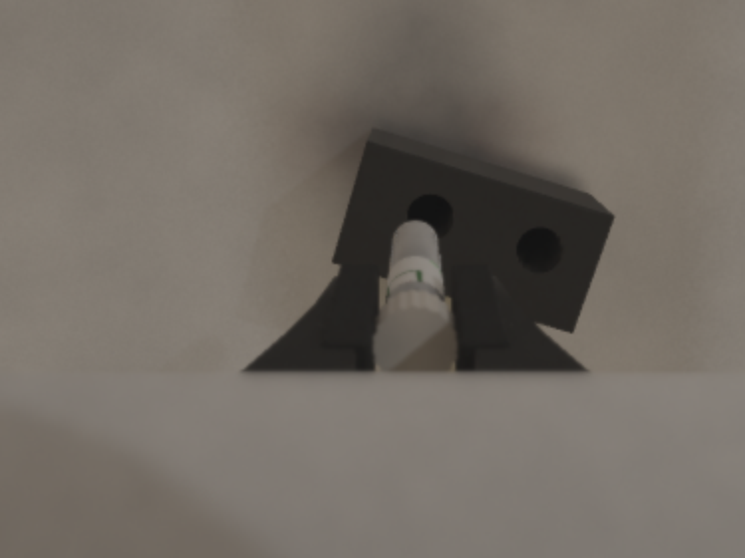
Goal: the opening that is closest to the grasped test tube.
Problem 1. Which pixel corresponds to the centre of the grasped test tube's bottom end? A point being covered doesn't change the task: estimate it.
(415, 242)

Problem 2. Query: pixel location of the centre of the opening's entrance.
(430, 217)

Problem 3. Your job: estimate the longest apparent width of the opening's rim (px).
47 px

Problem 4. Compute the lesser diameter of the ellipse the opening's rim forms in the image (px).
46 px

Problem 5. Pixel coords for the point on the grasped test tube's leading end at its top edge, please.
(415, 222)

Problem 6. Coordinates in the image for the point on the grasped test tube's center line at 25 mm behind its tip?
(415, 273)

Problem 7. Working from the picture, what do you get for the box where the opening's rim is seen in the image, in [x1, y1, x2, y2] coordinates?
[406, 194, 453, 240]

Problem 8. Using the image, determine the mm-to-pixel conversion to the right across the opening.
4.6

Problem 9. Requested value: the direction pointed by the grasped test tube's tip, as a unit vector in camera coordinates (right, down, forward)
[0.00, -0.24, 0.97]

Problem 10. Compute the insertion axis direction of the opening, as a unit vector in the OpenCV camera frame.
[0.00, -0.24, 0.97]

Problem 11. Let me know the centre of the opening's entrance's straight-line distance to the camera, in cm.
21.1 cm

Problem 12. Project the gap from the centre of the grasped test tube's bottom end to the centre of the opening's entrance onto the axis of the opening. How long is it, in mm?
Can't tell exactly from nearly end-on: probably 19 to 41 mm. A side view would help.

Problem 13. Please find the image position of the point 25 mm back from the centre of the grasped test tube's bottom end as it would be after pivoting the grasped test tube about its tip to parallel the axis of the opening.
(415, 273)

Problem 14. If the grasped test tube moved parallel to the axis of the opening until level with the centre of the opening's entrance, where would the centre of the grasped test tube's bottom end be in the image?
(415, 216)

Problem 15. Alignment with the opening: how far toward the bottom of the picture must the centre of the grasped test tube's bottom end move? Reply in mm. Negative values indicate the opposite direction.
0.1
